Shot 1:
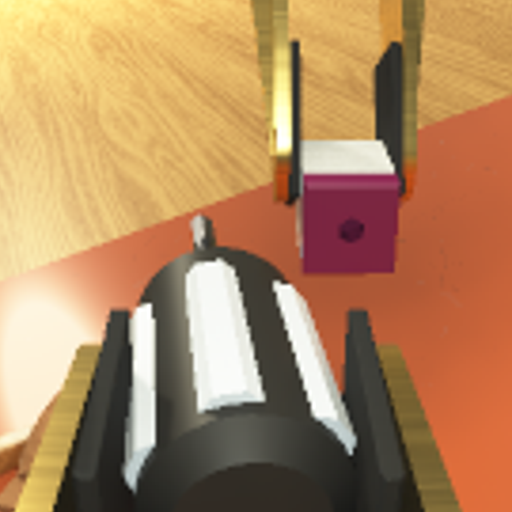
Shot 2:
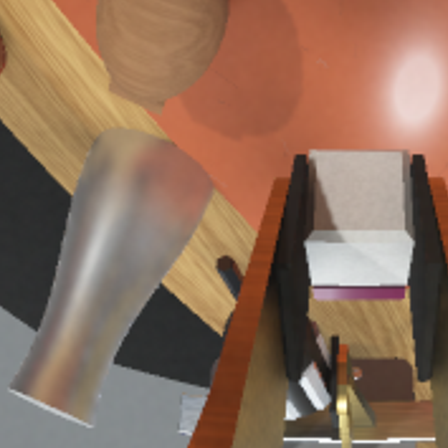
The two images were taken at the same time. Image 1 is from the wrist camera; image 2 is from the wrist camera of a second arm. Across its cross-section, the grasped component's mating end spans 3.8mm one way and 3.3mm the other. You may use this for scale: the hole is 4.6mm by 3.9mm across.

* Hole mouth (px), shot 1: (351, 230)
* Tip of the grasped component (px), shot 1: (201, 224)
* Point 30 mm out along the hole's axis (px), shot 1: (374, 319)
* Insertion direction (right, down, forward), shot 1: [0.01, -0.37, 0.93]
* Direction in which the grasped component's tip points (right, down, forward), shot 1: [-0.08, -0.33, 0.94]
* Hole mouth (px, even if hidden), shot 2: (359, 258)
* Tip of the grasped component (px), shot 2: (224, 263)
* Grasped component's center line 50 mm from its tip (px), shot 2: (279, 354)
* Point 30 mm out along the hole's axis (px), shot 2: (359, 315)
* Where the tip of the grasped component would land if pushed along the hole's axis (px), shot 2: (224, 262)
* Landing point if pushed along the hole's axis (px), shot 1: (201, 223)

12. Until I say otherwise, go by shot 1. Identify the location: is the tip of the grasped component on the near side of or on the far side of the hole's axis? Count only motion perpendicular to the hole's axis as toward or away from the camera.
Near side

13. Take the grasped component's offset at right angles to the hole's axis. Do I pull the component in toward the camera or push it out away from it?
Push it out away from the camera, 4 mm.

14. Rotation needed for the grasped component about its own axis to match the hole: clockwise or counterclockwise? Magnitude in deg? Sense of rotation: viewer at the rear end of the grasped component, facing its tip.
Unclear from this view: probably between 28.0° clockwise and 4.0° counterclockwise. I'd look again from closer, or from another side.

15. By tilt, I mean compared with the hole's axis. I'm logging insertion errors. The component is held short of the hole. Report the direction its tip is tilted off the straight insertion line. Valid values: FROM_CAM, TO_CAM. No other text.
FROM_CAM

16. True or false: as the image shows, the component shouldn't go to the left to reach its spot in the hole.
True

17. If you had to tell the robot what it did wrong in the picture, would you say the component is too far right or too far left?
I'd say it's too far left.

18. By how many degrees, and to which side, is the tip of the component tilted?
5.5° to the left

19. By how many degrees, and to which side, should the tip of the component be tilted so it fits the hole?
5.5° to the right

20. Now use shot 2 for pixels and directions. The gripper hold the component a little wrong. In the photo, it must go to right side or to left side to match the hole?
Right side
